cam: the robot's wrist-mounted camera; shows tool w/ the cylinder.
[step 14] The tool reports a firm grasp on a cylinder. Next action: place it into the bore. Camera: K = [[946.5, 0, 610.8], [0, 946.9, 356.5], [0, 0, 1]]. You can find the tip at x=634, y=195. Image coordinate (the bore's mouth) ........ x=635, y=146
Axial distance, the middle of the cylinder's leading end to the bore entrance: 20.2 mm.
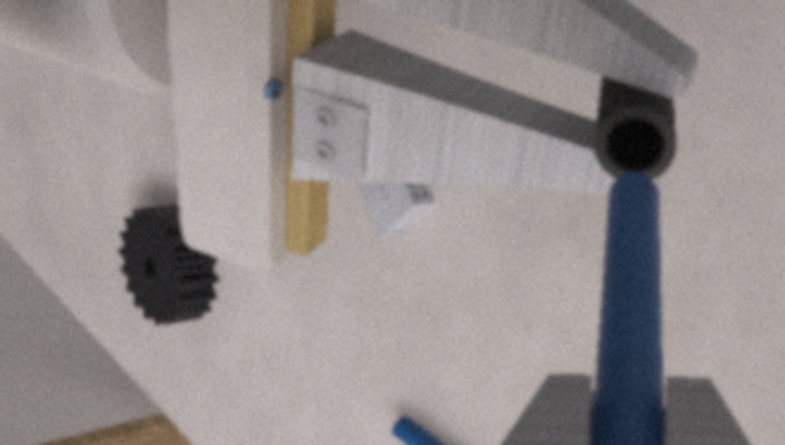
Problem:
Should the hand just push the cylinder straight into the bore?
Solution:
Yes. It's lined up and straight, so guide it straight in.
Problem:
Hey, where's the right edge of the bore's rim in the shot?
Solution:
x=663, y=146
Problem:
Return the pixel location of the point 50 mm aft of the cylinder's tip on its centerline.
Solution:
x=629, y=375
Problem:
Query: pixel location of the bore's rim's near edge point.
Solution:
x=635, y=119
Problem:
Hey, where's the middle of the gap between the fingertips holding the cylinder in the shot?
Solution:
x=628, y=413
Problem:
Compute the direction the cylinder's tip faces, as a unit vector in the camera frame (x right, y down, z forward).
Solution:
[0.03, -0.61, 0.80]
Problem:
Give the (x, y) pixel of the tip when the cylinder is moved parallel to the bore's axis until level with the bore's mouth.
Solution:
x=635, y=146
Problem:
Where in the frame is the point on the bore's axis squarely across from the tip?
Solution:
x=634, y=195
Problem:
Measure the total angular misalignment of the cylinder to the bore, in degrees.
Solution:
0.0°
